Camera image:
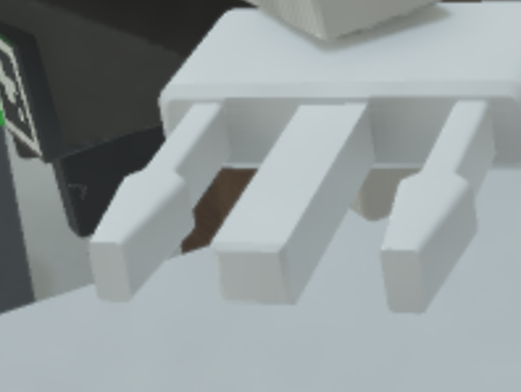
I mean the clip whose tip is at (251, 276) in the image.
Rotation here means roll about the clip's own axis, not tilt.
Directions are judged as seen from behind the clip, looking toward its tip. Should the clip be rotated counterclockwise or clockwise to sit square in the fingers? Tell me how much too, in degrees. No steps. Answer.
5° clockwise
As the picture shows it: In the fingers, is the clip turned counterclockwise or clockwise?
Clockwise
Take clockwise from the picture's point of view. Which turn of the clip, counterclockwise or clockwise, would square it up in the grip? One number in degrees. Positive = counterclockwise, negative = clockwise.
5
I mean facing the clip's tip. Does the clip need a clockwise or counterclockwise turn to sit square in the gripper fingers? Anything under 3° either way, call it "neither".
Counterclockwise
